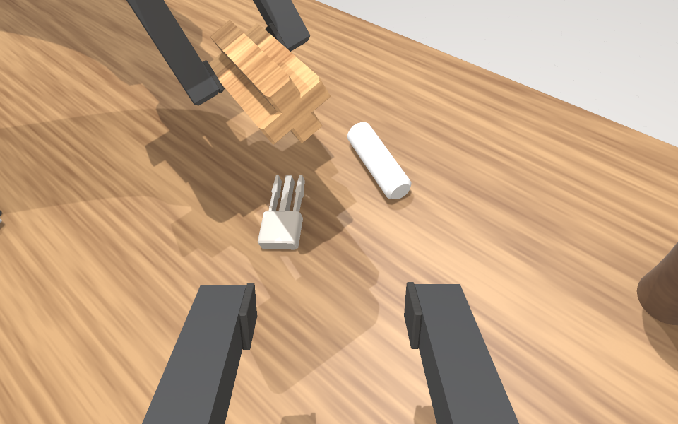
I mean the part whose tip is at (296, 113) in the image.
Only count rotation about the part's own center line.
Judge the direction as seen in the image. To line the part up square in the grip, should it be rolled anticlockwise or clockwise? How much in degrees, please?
11.2° clockwise
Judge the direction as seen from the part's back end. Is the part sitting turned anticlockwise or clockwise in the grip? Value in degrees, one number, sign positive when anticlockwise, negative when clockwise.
-11.2
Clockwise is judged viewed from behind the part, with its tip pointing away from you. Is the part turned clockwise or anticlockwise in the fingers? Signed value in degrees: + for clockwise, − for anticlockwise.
11.2
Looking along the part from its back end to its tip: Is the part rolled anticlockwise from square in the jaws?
No
